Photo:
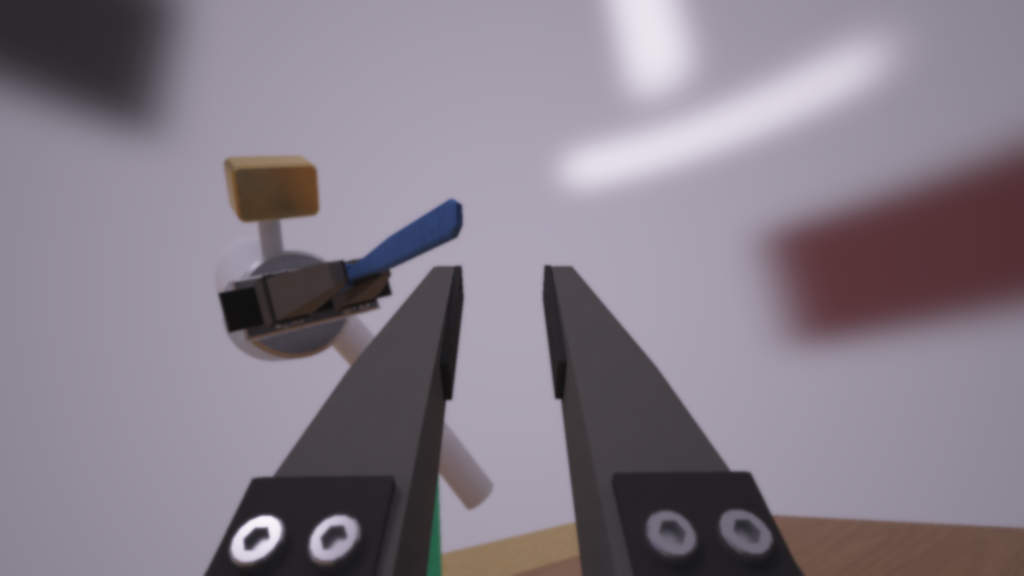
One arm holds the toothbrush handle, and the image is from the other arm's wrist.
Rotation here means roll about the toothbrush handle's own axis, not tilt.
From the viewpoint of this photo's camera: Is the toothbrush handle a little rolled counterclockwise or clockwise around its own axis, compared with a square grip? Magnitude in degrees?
15 degrees clockwise
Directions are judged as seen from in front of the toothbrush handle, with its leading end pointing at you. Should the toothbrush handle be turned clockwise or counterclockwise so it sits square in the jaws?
counterclockwise
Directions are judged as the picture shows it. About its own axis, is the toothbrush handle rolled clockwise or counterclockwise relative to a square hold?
clockwise
